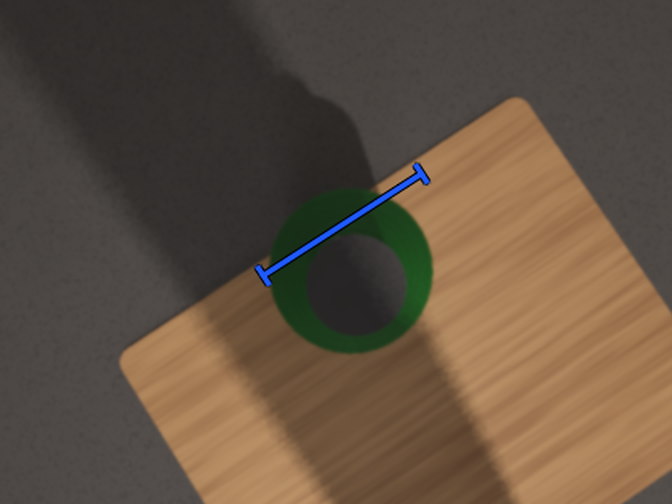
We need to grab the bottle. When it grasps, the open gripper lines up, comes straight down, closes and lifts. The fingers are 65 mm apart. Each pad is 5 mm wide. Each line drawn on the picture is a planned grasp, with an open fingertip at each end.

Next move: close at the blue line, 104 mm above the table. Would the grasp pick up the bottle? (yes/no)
no
